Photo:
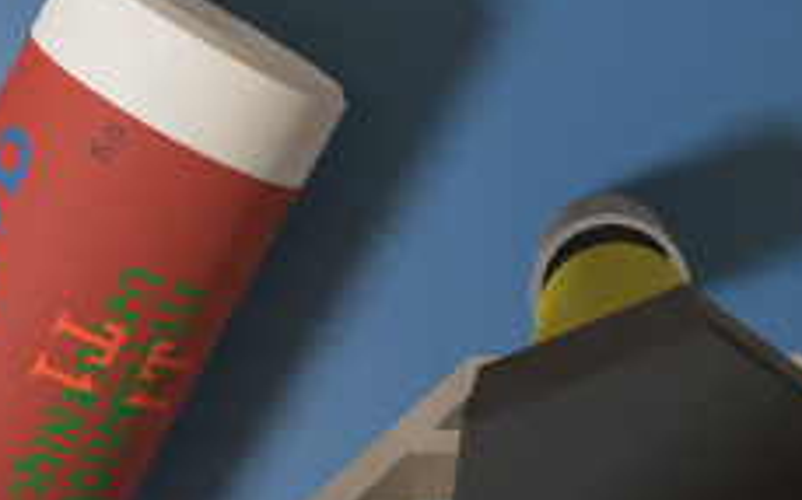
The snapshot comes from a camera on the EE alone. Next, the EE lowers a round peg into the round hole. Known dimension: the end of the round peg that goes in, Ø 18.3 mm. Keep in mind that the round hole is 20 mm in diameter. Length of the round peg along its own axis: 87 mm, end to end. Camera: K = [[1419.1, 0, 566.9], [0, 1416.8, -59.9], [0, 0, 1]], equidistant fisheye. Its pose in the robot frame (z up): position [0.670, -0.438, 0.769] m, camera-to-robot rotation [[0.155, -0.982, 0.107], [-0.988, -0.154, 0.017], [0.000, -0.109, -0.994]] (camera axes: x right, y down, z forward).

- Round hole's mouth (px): [611, 293]
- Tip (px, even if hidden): [616, 319]
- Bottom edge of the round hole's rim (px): [611, 361]
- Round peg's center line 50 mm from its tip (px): [638, 418]
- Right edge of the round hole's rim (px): [681, 292]
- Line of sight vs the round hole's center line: 8.2°
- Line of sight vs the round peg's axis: 9.3°
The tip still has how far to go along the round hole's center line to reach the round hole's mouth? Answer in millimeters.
Hard to tell from nearly end-on: roughly 24 to 46 mm. A look from the side would help.
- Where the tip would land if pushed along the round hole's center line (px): [606, 275]
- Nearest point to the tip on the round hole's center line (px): [622, 342]
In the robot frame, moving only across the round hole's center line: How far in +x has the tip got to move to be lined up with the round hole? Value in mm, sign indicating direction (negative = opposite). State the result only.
-2.5
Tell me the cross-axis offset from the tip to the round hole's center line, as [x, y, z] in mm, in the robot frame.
[-2.5, -1.0, 0.0]
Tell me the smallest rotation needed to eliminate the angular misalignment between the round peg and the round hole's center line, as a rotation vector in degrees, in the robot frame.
[0, 0, 0]
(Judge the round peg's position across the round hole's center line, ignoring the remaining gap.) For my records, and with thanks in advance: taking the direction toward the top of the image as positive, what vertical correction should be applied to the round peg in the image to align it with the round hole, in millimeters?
-2.6 mm
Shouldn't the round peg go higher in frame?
No
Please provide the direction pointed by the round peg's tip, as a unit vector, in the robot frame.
[0.00, 0.00, -1.00]
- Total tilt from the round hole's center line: 0.0°
